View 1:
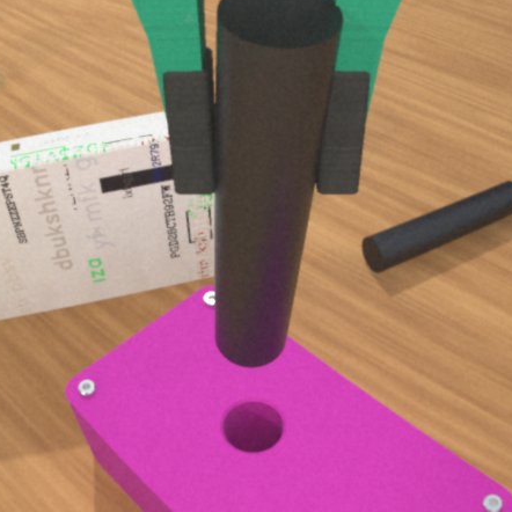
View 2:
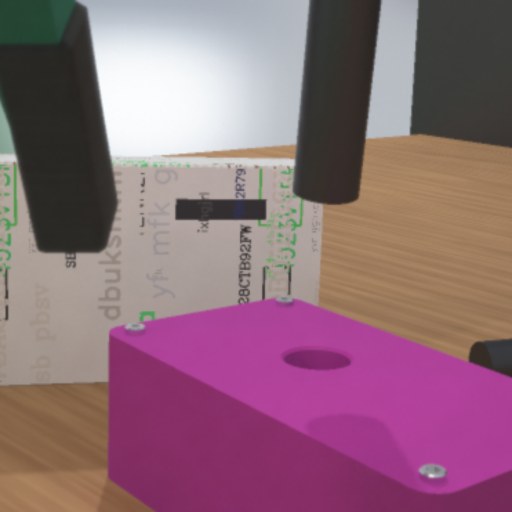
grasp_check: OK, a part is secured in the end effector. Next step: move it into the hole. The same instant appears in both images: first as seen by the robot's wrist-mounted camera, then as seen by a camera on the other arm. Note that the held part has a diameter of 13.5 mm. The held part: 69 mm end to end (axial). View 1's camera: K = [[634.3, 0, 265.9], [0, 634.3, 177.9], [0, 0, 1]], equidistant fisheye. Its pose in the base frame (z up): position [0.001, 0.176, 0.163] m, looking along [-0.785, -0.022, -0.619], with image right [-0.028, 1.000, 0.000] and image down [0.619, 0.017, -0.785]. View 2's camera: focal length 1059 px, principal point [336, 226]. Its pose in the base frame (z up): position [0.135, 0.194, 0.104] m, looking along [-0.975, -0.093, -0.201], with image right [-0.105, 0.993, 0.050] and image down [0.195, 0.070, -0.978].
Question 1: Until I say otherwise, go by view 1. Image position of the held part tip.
[250, 335]
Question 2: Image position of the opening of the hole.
[253, 425]
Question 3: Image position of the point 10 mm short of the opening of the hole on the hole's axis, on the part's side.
[252, 402]
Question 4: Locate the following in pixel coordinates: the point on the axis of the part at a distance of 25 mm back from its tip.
[257, 258]
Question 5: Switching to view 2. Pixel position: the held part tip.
[325, 192]
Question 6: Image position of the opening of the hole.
[317, 357]
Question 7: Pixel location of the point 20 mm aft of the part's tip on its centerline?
[335, 95]
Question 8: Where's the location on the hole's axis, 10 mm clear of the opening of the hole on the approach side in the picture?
[319, 310]
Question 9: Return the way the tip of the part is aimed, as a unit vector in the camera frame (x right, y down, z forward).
[-0.10, 0.93, 0.35]
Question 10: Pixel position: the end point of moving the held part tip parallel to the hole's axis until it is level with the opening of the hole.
[317, 357]
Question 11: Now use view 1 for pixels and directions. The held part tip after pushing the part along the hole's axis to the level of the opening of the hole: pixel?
[253, 425]
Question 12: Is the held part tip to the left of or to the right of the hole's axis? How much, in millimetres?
0.1 mm right
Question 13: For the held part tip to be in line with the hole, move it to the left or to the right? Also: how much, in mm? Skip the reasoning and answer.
0.1 mm left
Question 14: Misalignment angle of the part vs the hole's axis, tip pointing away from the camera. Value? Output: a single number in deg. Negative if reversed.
9
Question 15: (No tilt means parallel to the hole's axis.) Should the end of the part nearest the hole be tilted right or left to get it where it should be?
right
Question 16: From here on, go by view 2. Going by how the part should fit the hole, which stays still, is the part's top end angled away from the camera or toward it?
The top end is angled 9 degrees toward the camera.
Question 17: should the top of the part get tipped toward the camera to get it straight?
no
